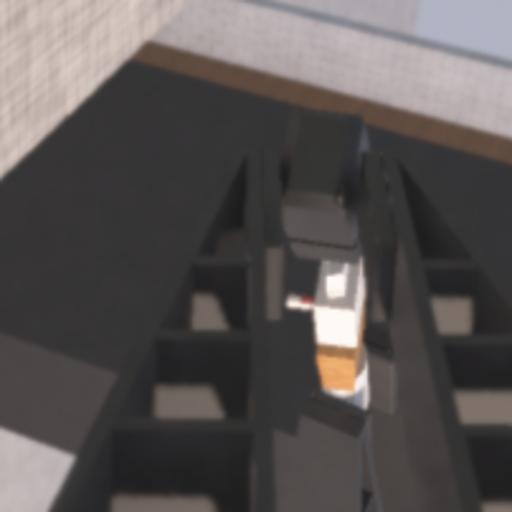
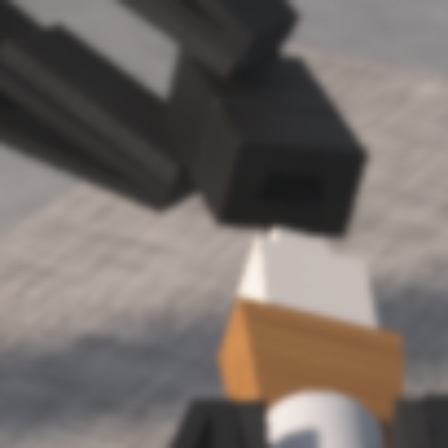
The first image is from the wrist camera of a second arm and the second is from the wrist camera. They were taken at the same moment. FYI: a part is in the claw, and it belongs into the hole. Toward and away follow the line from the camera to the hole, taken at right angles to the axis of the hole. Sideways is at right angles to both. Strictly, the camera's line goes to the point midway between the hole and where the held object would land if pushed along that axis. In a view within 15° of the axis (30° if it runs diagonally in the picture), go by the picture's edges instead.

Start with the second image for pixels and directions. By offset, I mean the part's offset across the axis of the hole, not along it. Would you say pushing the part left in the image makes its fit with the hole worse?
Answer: Yes
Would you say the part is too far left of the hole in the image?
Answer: Yes
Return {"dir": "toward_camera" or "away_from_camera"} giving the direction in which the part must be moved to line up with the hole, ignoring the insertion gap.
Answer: {"dir": "away_from_camera"}
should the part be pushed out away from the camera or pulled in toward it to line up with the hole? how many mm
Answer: pushed out away from the camera, 1.7 mm
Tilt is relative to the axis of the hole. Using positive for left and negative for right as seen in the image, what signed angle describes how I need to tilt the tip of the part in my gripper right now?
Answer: 9°
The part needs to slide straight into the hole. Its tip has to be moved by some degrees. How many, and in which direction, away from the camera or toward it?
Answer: 8 degrees, toward the camera.
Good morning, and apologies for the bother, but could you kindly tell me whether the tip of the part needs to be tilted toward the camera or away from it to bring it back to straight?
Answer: Toward
